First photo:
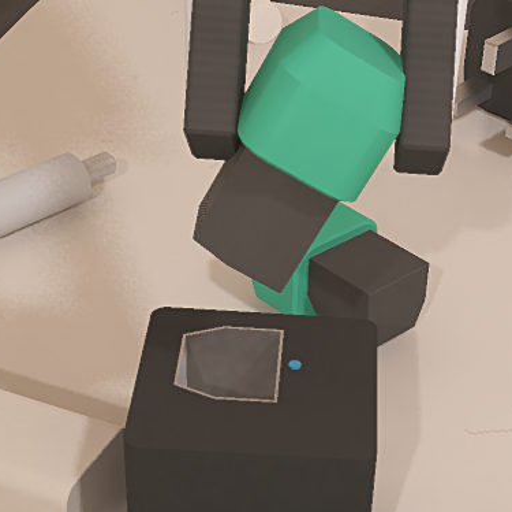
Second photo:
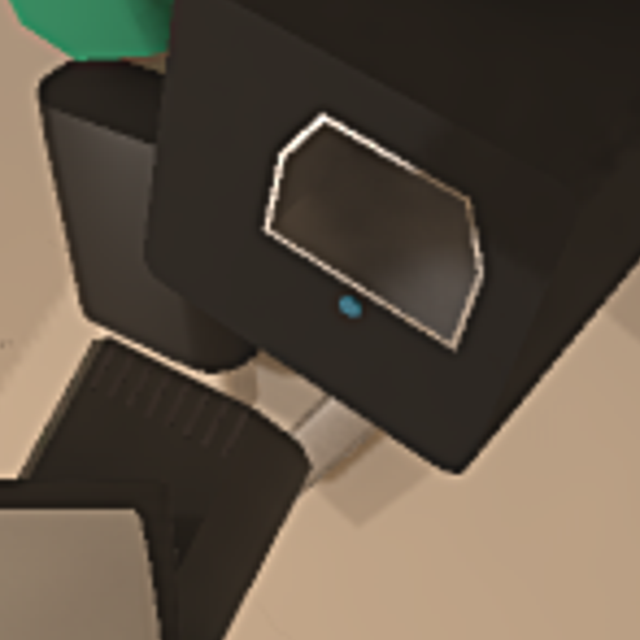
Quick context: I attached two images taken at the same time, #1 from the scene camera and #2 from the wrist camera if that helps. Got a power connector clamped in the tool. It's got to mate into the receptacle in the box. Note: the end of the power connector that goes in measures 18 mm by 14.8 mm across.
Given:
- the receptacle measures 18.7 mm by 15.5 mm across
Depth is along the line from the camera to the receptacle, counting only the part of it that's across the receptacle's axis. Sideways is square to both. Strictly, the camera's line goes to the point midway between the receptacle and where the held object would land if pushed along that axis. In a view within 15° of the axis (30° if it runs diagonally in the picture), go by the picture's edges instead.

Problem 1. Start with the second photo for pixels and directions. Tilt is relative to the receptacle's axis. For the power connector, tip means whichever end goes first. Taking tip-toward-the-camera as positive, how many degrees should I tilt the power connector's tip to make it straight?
-24 degrees
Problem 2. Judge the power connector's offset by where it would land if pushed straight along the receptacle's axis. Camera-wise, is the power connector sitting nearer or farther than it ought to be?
farther
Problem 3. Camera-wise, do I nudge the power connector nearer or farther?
nearer
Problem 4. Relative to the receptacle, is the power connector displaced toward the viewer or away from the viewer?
Away from the viewer
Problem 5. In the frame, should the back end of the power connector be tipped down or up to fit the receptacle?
up
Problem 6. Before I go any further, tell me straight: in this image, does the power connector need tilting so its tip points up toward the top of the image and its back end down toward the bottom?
No
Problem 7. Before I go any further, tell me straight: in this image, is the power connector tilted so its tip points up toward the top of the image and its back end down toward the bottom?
Yes
